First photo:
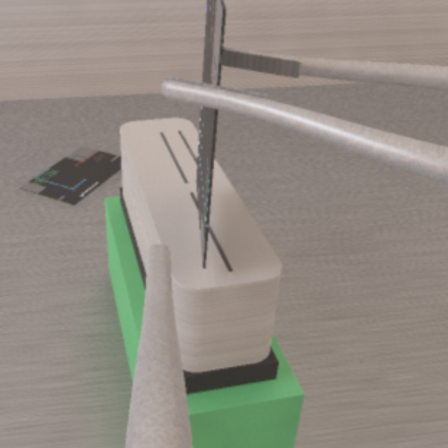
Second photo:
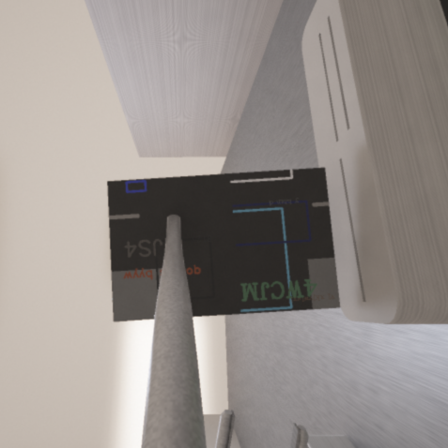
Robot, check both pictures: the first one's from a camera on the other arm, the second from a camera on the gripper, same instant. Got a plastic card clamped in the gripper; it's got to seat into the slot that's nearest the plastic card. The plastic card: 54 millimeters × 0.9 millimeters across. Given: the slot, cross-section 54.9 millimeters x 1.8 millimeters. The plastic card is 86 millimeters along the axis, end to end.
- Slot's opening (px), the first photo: (209, 227)
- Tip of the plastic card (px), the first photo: (200, 221)
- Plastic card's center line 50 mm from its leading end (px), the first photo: (208, 97)
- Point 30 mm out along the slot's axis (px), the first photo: (212, 158)
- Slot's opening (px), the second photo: (351, 225)
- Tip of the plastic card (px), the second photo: (332, 236)
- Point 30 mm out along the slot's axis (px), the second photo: (271, 225)
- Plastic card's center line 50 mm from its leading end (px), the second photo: (203, 244)
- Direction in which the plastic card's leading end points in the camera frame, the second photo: [1.00, -0.06, 0.00]
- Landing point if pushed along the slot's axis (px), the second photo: (347, 236)
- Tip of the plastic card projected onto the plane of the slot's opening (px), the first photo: (199, 233)

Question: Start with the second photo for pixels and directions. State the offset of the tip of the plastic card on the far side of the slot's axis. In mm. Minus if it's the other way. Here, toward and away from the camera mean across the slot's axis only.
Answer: +4

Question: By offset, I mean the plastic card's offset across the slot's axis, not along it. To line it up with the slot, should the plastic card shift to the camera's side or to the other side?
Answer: the camera's side

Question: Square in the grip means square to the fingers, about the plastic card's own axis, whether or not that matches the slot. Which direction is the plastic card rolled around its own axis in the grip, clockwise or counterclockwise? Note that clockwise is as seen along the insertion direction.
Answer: Counterclockwise

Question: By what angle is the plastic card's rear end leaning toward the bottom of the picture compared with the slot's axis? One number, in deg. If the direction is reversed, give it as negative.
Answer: +3

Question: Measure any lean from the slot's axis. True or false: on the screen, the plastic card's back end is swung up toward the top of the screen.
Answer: False

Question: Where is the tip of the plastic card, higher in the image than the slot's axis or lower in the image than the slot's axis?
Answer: Lower

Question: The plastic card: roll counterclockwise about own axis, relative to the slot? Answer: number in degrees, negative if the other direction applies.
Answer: -12

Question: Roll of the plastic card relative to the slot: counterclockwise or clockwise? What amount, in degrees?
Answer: Clockwise, 12°
